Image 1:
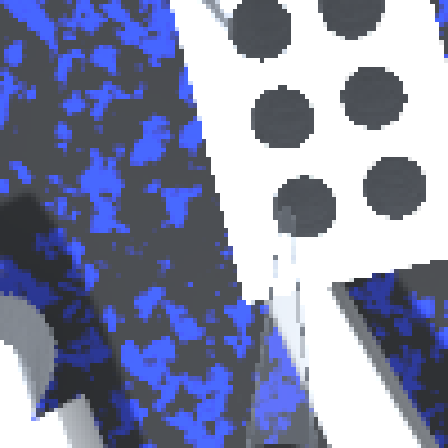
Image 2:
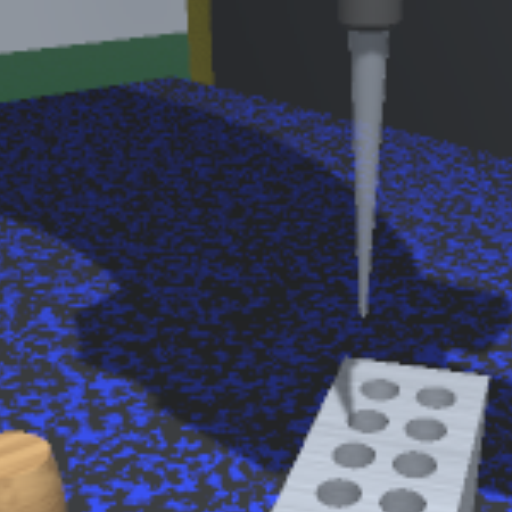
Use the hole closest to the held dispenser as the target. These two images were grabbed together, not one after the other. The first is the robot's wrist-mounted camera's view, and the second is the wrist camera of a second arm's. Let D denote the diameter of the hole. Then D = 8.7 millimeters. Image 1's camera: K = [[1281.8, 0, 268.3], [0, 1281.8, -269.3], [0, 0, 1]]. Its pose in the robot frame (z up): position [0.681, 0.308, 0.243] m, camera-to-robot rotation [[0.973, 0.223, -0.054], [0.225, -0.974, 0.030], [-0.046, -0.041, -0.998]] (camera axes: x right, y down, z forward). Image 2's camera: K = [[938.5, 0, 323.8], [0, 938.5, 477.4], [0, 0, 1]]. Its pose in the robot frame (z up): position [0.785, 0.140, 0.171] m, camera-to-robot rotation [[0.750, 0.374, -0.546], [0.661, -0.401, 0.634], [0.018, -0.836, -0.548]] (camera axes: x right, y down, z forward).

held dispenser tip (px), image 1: (286, 210)
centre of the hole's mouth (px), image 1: (282, 118)
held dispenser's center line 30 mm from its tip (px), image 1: (283, 361)
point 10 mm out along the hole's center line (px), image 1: (281, 146)
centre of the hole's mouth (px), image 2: (353, 455)
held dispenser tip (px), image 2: (362, 315)
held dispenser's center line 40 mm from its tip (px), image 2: (368, 81)
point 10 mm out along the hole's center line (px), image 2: (354, 413)
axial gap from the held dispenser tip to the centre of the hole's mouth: 31.0 mm
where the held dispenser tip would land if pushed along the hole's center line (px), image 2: (359, 453)
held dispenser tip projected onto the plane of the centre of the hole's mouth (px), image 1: (289, 111)
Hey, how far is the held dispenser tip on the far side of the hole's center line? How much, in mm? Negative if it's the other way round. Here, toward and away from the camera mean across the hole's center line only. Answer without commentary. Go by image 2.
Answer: 0.4
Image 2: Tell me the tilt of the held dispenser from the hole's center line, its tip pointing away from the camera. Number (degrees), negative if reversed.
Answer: 0
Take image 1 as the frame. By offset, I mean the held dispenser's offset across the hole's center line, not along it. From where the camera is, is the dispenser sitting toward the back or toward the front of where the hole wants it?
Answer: front
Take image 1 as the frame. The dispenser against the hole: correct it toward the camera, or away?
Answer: away
